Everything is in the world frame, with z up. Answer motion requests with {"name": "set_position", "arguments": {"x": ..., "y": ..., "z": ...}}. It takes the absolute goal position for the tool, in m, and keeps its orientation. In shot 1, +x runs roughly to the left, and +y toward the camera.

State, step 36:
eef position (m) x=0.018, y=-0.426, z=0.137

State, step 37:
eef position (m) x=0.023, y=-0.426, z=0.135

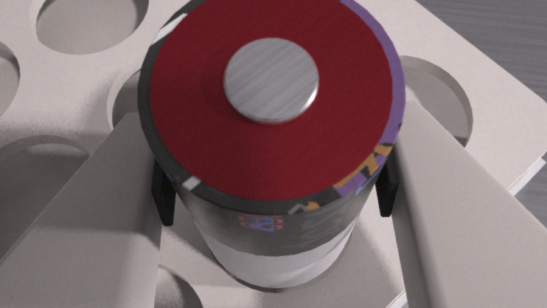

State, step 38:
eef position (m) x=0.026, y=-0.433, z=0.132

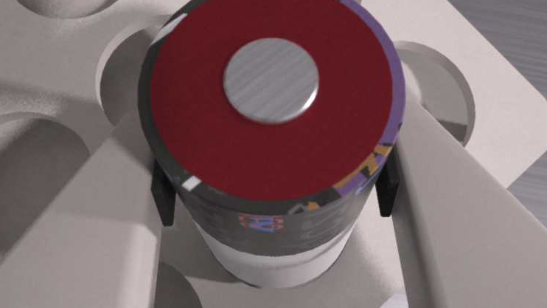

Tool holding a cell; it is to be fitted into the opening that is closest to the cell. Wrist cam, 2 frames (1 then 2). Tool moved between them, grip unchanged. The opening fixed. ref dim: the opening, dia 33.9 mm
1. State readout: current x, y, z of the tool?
x=0.026, y=-0.433, z=0.132

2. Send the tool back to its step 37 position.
{"name": "set_position", "arguments": {"x": 0.023, "y": -0.426, "z": 0.135}}
